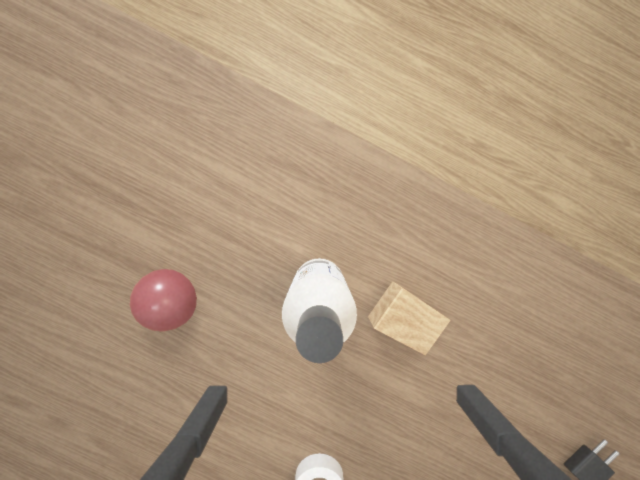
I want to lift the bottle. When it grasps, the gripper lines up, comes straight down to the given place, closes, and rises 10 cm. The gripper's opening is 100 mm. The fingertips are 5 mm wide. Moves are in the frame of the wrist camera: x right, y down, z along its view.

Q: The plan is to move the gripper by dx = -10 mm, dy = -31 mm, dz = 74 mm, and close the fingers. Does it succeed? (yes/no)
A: no

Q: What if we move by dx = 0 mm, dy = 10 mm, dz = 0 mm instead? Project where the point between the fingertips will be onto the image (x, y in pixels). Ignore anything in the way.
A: (342, 417)

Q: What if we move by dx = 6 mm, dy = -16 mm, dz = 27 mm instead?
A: (348, 337)

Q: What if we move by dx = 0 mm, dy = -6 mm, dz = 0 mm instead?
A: (342, 381)
